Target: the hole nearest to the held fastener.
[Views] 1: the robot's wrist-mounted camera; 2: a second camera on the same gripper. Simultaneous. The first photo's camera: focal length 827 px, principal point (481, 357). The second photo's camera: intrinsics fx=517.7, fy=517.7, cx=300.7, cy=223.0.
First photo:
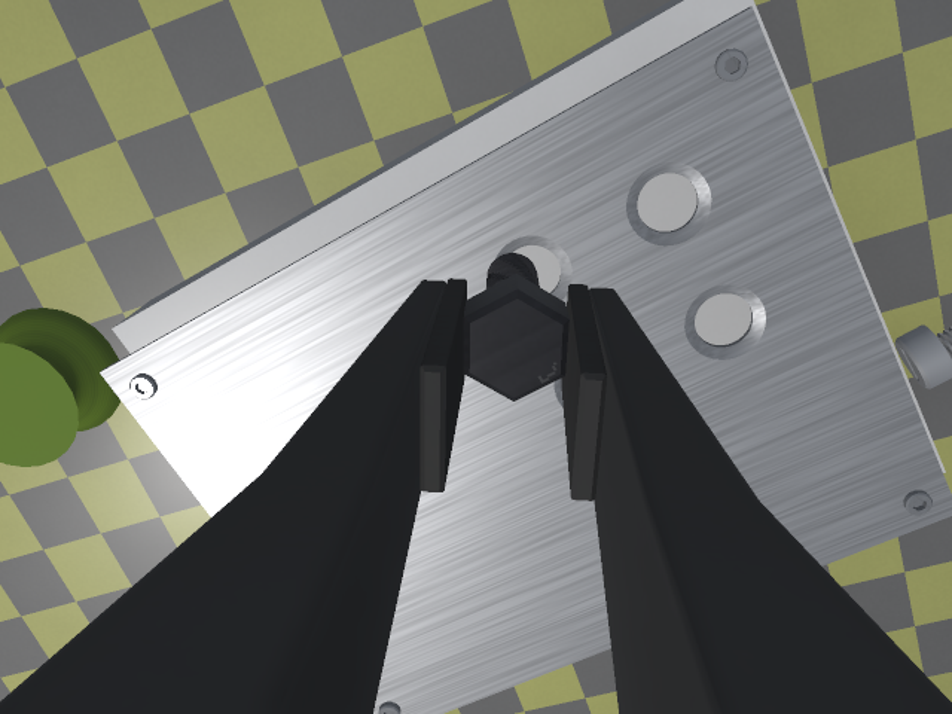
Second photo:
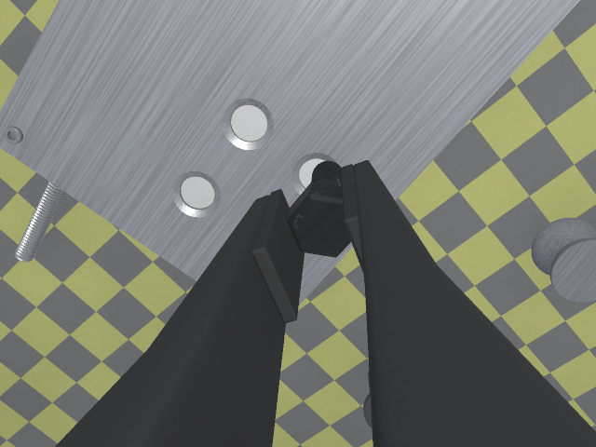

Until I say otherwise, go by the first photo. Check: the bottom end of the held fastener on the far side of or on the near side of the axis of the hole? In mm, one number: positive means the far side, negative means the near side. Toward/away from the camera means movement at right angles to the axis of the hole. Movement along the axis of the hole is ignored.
-0.1
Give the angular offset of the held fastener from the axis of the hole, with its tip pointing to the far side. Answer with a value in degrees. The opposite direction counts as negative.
1
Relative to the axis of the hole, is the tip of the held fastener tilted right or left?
left
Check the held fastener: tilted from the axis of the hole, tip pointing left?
yes
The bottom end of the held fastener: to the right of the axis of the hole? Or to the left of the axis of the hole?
left
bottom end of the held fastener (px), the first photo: (512, 276)
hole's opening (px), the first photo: (532, 275)
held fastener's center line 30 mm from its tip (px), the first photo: (515, 345)
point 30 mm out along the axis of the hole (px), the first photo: (532, 345)
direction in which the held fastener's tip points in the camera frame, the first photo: [0.02, -0.36, 0.93]
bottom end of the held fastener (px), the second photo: (328, 175)
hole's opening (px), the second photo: (316, 177)
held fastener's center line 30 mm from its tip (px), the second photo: (323, 225)
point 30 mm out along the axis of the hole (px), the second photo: (312, 223)
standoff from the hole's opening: 1.7 mm
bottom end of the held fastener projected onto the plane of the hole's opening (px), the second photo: (328, 173)
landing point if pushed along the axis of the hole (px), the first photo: (512, 273)
